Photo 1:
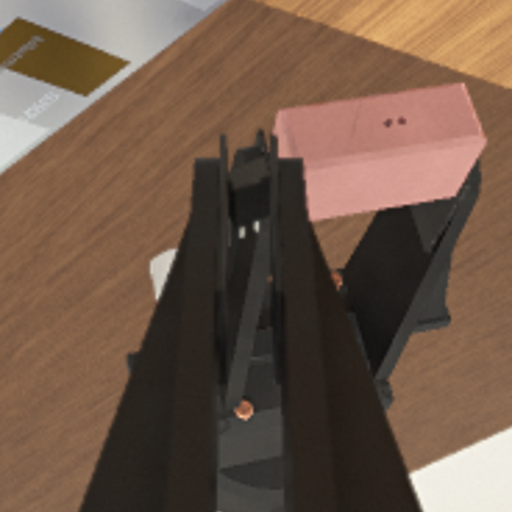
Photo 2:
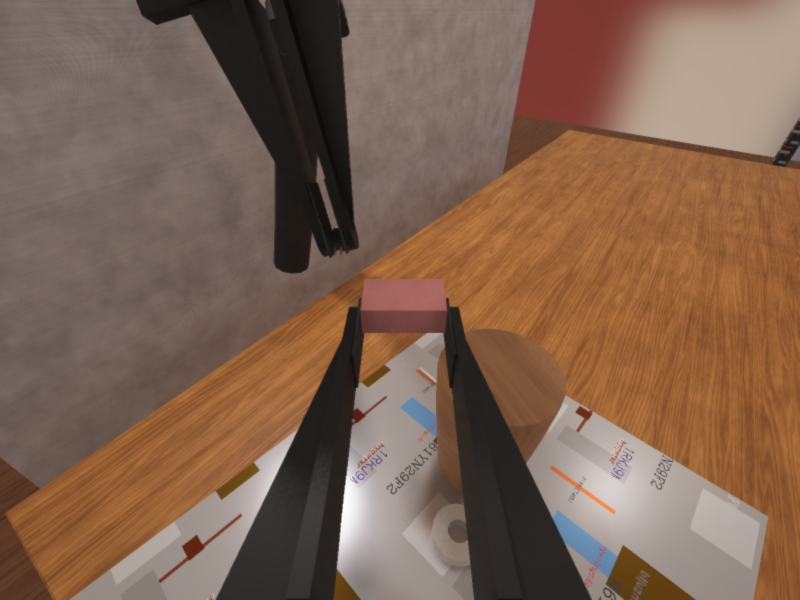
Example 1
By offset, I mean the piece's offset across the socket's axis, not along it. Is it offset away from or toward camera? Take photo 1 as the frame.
Toward
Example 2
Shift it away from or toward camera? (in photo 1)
Away
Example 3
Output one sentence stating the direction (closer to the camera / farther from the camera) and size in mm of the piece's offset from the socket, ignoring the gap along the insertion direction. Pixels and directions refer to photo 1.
The piece is 30.3 mm closer to the camera.
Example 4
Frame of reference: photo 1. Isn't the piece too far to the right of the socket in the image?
No
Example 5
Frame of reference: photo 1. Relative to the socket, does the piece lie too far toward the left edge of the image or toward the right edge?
It lies too far toward the left edge.
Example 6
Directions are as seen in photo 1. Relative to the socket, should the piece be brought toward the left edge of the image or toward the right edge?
It should be brought toward the right edge.
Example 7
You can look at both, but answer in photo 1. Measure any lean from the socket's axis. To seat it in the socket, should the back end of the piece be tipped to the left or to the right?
right
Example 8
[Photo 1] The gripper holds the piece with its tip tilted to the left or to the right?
The tip is tilted to the right.
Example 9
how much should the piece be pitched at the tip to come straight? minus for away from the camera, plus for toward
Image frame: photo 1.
+3°
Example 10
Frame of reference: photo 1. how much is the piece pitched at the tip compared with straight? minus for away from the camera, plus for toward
-3°
